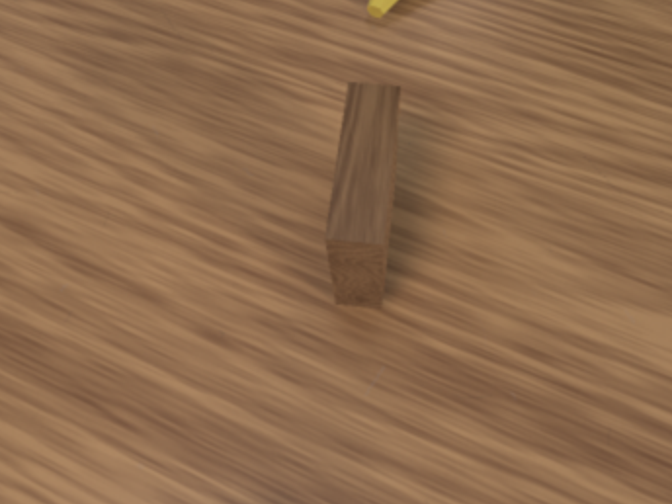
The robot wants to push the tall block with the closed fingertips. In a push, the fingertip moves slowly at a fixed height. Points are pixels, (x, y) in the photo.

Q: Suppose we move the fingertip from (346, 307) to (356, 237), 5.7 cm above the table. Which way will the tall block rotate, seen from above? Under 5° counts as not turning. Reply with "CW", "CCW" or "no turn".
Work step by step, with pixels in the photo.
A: In the photo, it goes mostly up.
The center of mass is at (366, 202). Projected to the push's height, it's at (365, 178).
The push's line passes through the center of mass.
Pushing up, through the center of mass, slides it with almost no turn.
Answer: no turn
